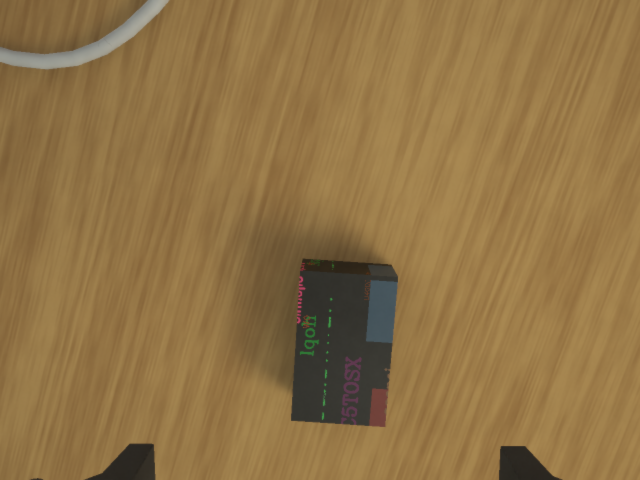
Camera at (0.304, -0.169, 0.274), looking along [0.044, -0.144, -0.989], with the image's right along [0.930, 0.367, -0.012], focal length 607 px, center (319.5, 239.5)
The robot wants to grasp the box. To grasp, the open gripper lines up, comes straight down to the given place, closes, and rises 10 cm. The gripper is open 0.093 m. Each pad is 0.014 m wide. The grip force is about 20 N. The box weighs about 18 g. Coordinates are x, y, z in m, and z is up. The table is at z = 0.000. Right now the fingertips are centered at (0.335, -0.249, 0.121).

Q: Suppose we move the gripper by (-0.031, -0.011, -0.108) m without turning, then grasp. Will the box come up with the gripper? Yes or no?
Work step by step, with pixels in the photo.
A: Open fingertips: (149, 339) and (357, 340)
Their height above the table: 0.013 m
Way in: a finger hits the box at (360, 333).
Answer: No

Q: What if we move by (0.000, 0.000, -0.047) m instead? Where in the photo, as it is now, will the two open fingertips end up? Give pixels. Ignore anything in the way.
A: (193, 397) and (460, 398)

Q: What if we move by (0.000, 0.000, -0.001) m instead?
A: (155, 467) and (498, 469)

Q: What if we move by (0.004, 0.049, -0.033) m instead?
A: (248, 282) and (546, 283)

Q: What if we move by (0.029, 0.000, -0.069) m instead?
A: (275, 400) and (517, 402)

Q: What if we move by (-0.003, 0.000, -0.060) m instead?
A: (192, 381) and (445, 382)
